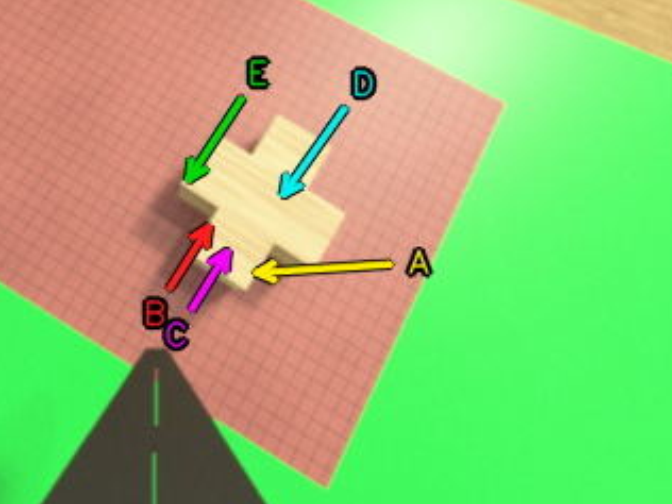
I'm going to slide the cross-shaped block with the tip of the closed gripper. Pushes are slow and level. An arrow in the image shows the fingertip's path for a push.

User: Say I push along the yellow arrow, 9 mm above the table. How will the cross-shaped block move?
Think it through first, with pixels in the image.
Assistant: The push goes from [389, 264] to [256, 272].
In the image, it goes mostly left.
The center of mass is at [255, 204].
The push's line passes below the center of mass.
Pushing left, below the center of mass, turns it clockwise.
Answer: It slides, and turns clockwise by about 30° (seen from above).
